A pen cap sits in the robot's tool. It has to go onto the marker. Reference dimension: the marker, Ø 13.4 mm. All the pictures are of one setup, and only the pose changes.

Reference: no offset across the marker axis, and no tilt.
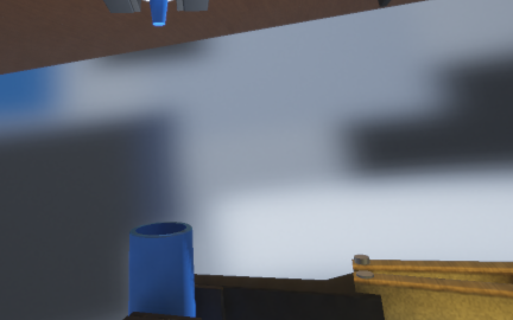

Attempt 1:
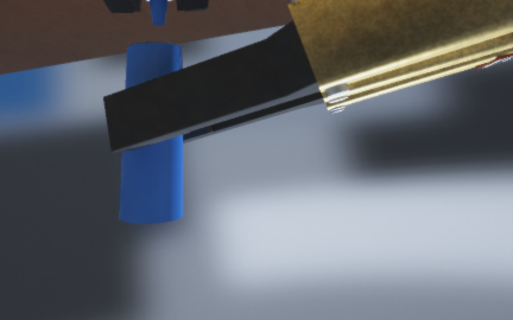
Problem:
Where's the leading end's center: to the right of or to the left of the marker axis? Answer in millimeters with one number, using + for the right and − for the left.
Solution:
-1
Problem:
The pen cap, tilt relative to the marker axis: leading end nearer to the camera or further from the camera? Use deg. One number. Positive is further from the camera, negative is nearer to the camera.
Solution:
-0.6
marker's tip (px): (158, 24)
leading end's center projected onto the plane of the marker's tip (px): (154, 22)

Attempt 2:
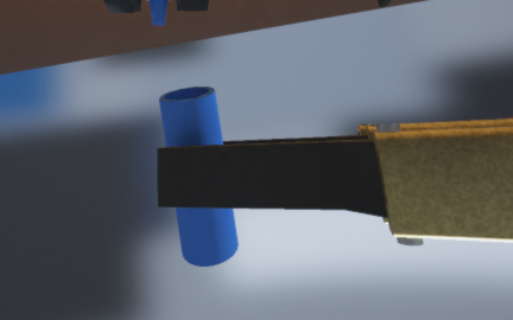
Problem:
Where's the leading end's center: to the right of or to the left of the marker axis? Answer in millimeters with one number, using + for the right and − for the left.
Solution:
9
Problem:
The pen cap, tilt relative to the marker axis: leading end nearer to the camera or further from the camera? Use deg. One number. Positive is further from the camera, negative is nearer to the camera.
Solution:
-17.5
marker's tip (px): (158, 24)
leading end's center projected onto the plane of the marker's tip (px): (184, 22)

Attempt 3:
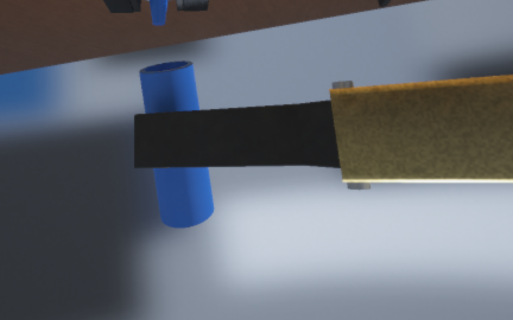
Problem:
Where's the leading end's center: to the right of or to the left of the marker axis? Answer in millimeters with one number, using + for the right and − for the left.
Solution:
2
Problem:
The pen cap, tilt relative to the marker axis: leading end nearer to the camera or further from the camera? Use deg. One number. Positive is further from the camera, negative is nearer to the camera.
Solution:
-18.3
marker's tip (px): (158, 24)
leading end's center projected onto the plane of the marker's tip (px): (165, 25)
